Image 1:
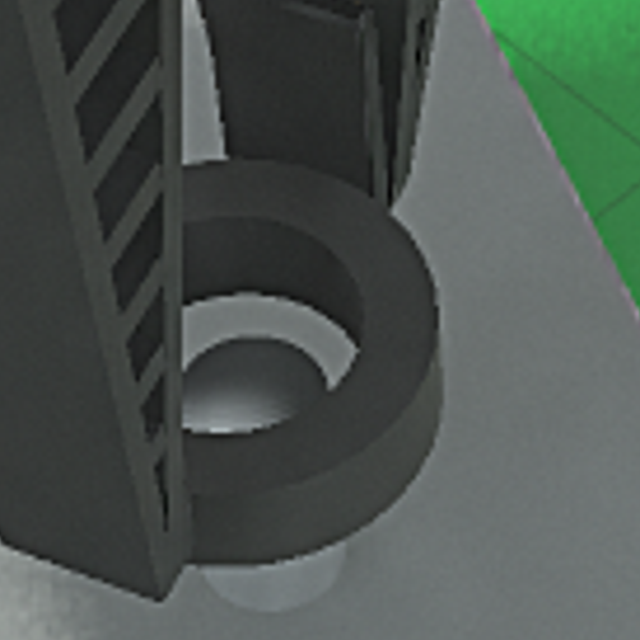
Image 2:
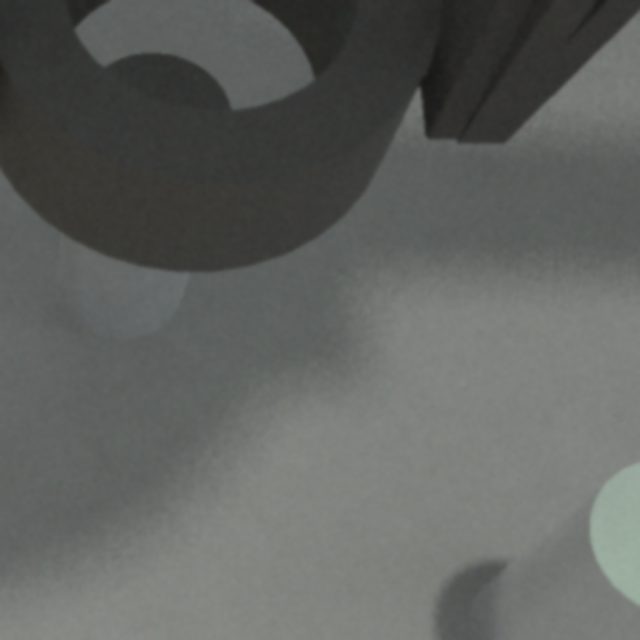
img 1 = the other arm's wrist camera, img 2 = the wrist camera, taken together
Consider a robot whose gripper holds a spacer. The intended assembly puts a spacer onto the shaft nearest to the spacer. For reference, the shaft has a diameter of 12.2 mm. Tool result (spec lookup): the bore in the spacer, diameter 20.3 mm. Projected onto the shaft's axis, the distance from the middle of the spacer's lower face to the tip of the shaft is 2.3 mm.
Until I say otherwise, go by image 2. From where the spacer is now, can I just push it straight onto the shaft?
Yes. It's lined up and straight, so guide it straight on.
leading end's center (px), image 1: (240, 399)
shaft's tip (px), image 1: (251, 398)
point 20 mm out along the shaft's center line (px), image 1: (228, 234)
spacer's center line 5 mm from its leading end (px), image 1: (234, 359)
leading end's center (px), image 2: (184, 93)
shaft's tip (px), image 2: (154, 117)
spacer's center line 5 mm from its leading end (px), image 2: (197, 40)
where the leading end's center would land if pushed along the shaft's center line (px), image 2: (178, 116)
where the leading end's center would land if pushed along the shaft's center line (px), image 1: (242, 416)
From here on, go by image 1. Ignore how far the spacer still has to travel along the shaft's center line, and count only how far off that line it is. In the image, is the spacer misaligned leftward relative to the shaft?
Yes
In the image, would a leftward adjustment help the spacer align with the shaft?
No
